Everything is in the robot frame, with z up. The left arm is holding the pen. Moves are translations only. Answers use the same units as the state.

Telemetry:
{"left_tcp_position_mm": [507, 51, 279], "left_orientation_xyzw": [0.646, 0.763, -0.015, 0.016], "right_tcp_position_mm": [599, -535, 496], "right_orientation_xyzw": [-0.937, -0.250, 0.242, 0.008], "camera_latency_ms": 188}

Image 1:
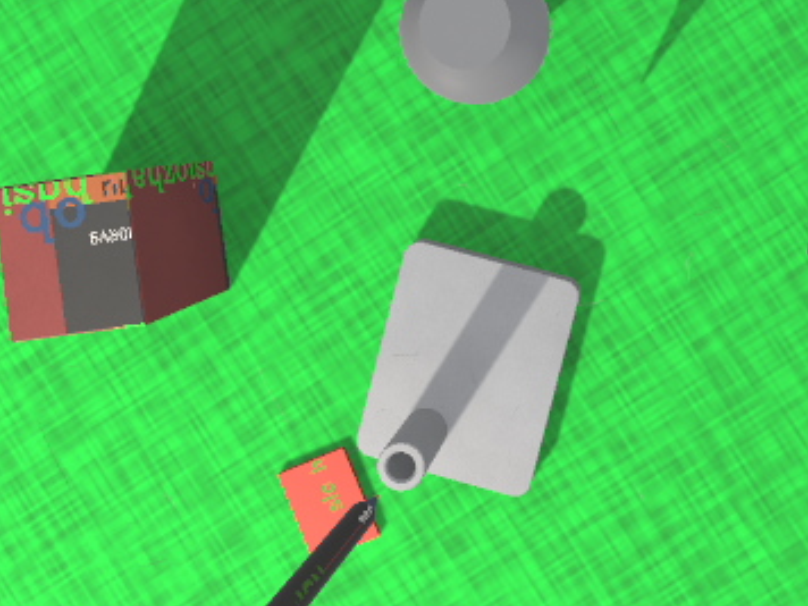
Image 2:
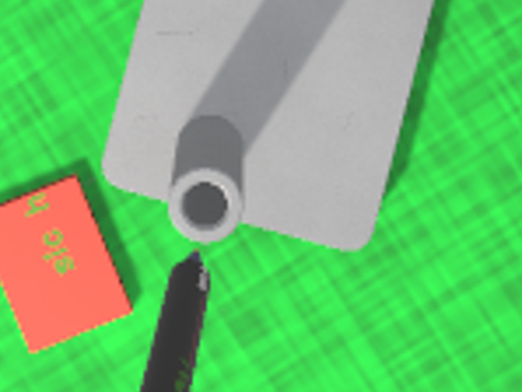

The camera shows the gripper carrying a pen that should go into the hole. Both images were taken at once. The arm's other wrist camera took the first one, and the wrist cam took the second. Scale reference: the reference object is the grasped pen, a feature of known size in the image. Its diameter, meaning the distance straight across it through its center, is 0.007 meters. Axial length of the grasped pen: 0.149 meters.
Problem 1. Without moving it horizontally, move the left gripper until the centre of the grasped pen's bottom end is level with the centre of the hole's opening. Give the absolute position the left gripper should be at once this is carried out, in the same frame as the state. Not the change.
[507, 51, 260]
